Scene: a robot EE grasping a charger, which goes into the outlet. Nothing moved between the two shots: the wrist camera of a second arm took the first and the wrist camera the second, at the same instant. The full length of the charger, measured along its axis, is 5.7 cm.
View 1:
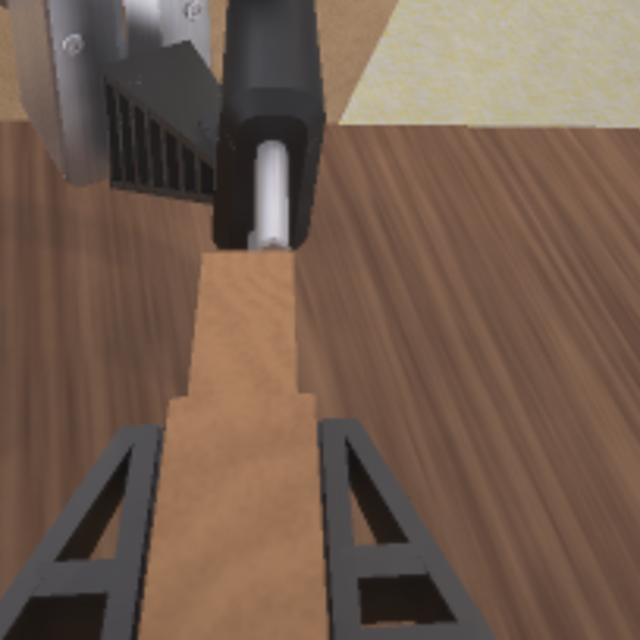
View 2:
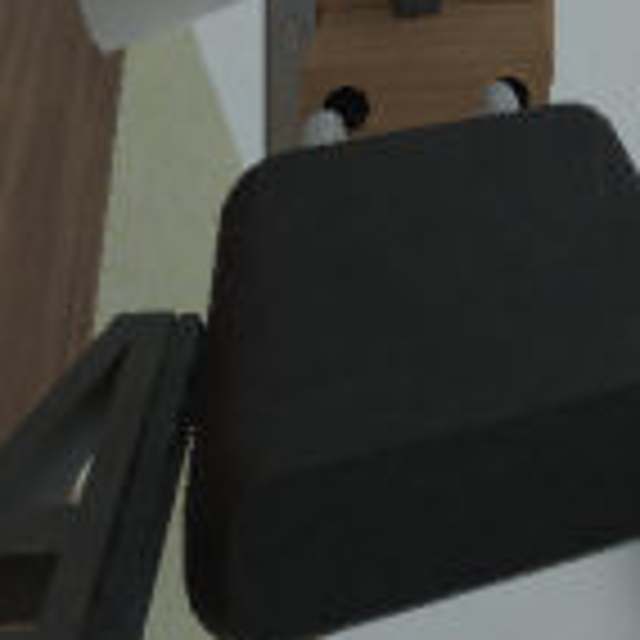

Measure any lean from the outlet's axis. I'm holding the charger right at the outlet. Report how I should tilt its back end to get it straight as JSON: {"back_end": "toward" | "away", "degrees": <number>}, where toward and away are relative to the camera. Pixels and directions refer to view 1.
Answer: {"back_end": "away", "degrees": 10}
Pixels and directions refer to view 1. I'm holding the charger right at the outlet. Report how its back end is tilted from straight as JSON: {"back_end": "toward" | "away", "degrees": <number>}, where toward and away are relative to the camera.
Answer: {"back_end": "toward", "degrees": 10}
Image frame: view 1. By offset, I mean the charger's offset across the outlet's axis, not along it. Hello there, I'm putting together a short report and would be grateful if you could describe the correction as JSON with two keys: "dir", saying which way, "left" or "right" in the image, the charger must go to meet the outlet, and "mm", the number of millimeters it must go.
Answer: {"dir": "left", "mm": 3}
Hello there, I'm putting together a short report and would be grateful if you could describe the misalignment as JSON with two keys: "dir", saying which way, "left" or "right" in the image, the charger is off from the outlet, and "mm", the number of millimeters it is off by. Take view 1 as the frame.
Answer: {"dir": "right", "mm": 3}
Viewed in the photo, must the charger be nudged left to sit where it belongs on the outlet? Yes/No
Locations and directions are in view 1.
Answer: Yes
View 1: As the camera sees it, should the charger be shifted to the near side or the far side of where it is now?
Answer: the near side
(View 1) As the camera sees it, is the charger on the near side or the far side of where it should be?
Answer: the far side
